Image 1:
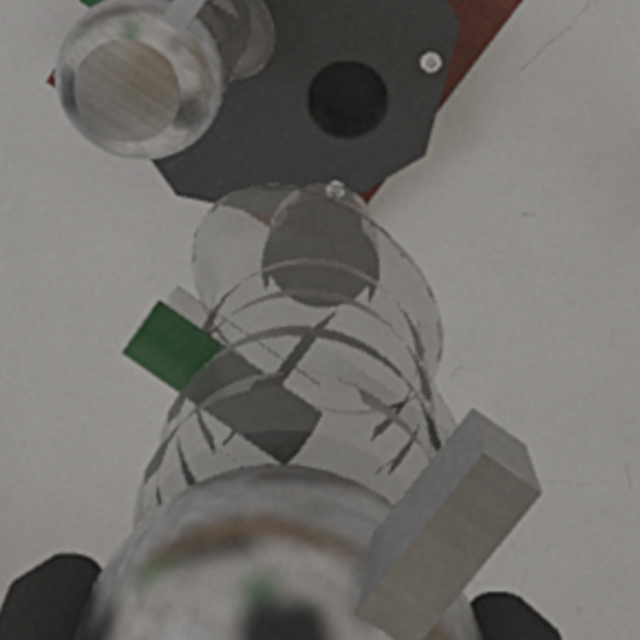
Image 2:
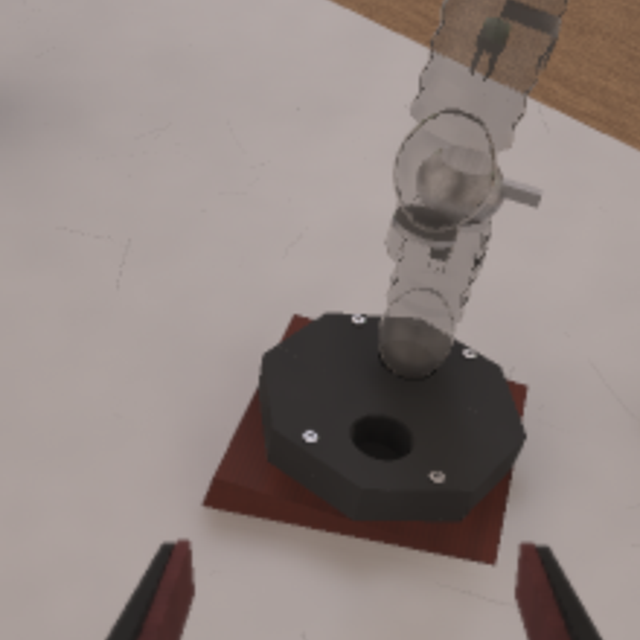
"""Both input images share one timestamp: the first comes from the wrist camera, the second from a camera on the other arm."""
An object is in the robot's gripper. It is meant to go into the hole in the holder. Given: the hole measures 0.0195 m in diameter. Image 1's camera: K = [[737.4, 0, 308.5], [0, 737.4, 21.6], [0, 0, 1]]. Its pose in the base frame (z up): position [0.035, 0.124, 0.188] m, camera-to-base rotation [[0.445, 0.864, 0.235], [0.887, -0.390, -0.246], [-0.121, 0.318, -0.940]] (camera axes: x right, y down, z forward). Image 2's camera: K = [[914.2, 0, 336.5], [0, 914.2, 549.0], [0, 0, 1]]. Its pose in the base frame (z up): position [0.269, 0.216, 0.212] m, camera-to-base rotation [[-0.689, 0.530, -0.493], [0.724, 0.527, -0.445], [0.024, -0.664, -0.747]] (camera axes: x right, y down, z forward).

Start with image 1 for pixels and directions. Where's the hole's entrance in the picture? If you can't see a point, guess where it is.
(347, 100)

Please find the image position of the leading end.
(324, 229)

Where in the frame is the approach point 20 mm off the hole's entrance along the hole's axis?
(349, 127)

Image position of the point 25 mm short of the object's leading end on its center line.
(316, 300)

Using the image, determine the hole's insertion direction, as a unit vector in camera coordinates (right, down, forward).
[0.03, -0.19, 0.98]

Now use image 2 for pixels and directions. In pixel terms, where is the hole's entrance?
(382, 437)

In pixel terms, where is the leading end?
(414, 256)

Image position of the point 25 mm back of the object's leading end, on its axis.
(446, 165)

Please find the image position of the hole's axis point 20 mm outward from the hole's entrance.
(396, 388)

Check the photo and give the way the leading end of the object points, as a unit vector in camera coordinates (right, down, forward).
[-0.26, 0.66, 0.71]

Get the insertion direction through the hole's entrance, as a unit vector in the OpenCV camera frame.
[-0.18, 0.62, 0.76]

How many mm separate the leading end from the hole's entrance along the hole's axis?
61.9 mm

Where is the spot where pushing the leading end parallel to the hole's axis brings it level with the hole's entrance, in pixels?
(367, 427)

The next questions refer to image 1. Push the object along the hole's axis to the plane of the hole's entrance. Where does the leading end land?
(327, 112)

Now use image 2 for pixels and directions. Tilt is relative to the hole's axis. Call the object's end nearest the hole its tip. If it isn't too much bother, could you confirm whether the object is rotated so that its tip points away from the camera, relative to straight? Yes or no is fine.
No

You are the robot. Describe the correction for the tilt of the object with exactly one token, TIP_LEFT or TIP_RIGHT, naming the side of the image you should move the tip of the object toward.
TIP_RIGHT

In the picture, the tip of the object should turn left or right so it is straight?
right

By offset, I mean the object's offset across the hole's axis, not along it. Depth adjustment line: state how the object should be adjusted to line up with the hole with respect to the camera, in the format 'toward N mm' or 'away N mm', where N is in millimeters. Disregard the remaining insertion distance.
toward 2.5 mm

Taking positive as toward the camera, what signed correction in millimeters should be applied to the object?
+2.5 mm

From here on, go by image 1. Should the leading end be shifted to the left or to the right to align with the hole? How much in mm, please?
5.1 mm right
